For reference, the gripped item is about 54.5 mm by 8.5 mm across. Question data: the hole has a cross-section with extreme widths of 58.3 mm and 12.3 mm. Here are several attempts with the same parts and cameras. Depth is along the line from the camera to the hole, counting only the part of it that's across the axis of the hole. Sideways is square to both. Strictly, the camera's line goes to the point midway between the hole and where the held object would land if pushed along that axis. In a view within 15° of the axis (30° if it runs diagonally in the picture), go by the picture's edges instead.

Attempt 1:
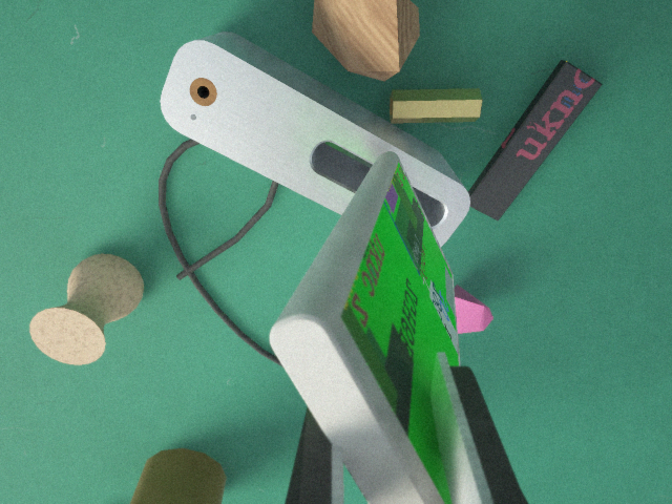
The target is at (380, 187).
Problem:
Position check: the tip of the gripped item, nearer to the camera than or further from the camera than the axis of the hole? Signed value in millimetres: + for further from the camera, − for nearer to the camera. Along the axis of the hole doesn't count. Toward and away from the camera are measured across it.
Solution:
10.6
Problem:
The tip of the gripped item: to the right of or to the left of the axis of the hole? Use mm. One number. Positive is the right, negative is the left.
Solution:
8.5
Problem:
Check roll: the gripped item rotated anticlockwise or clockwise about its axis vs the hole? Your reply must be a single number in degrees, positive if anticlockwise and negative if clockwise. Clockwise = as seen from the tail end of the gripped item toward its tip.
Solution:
-32
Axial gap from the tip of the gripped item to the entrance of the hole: 15.5 mm

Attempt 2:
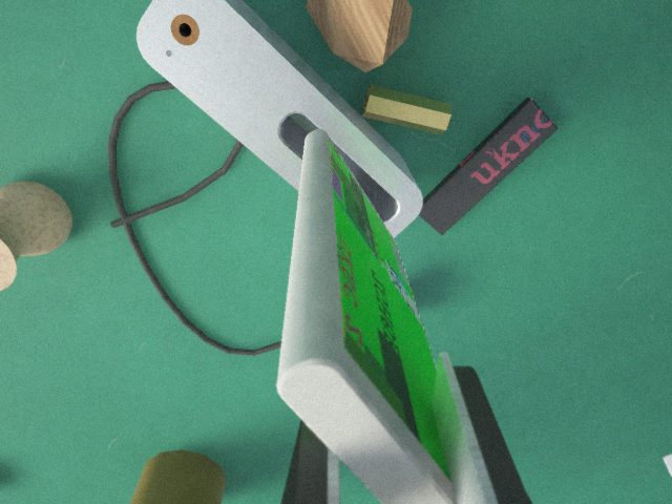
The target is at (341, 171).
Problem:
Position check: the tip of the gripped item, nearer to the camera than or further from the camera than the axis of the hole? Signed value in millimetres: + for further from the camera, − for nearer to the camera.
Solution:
3.9
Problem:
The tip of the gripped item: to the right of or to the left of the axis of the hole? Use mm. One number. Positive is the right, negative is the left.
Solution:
2.9
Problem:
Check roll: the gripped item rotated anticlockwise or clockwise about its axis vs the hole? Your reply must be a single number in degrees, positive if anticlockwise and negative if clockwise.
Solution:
-15
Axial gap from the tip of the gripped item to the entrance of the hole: 17.7 mm

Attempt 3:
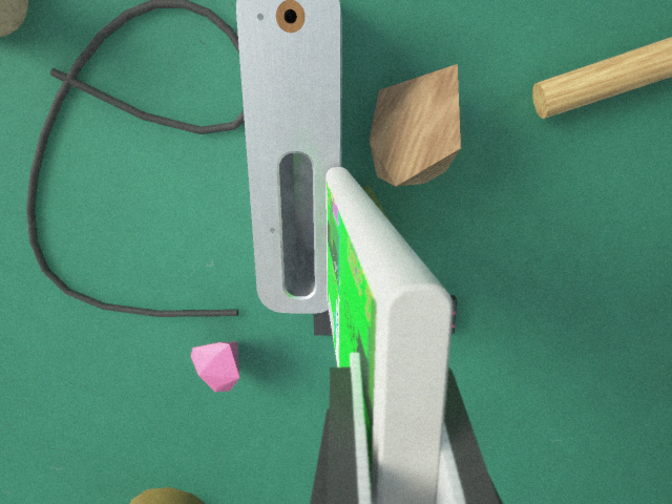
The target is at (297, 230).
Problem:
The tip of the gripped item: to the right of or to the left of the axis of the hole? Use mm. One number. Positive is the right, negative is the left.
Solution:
15.7
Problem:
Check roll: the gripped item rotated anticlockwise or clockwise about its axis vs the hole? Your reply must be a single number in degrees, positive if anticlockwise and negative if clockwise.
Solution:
0
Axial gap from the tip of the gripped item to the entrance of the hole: 4.7 mm

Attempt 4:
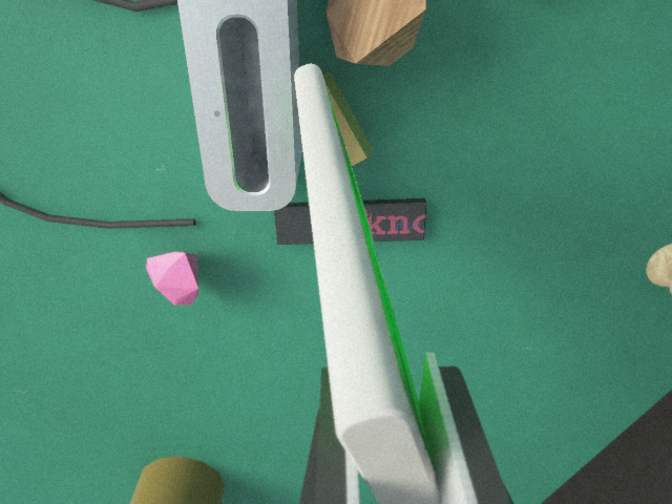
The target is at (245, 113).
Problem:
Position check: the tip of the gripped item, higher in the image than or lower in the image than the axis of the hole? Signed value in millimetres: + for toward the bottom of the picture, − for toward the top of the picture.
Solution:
8.3
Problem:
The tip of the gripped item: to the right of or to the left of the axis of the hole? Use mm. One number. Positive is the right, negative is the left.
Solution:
29.4
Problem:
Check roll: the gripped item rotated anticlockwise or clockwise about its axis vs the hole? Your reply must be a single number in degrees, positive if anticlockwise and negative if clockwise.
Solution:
17
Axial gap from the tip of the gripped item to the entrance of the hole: 8.2 mm
